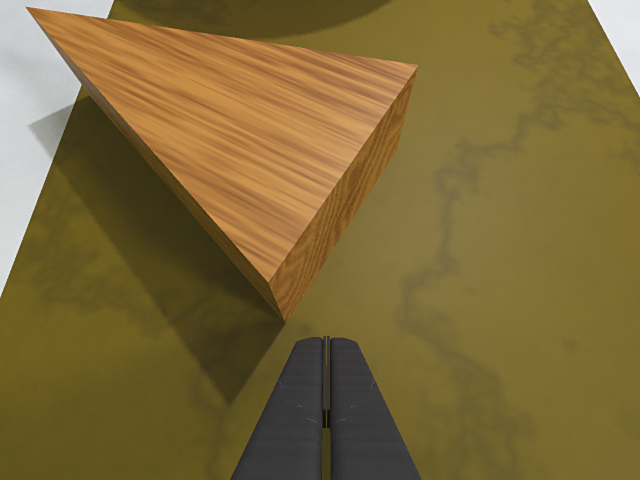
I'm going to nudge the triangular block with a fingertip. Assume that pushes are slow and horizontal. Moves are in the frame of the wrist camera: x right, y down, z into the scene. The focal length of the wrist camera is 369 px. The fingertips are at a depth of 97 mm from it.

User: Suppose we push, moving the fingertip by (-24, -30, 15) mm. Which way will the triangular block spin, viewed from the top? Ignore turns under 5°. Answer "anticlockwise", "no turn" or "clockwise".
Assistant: clockwise

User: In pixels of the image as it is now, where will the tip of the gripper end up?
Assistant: (245, 231)
